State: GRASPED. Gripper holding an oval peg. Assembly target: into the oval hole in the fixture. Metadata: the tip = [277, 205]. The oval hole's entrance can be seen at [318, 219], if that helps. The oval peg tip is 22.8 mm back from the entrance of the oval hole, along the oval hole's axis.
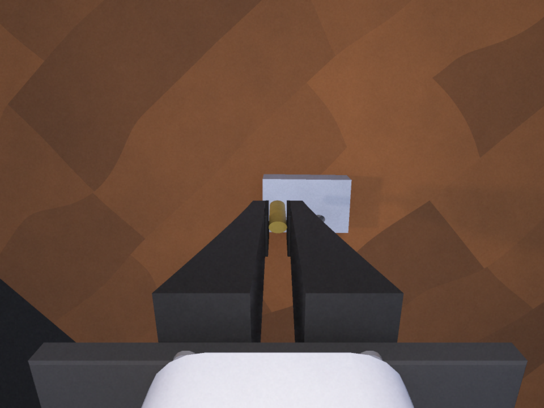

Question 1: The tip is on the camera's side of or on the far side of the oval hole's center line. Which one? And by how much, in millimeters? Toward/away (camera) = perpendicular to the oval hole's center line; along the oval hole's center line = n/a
Camera's side, 18.8 mm
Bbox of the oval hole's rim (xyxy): [311, 214, 325, 223]
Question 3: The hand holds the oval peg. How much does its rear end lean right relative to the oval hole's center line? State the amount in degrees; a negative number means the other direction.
0
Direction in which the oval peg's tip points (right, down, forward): [-0.01, -0.28, 0.96]
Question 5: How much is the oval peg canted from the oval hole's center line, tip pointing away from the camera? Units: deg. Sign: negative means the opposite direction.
-1
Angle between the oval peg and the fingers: 3°
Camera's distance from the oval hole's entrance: 22.0 cm
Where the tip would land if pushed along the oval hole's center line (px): [277, 195]
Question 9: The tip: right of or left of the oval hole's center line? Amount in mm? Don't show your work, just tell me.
Left, 20.5 mm
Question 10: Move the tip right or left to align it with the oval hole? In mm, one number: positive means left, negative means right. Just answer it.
-20.5
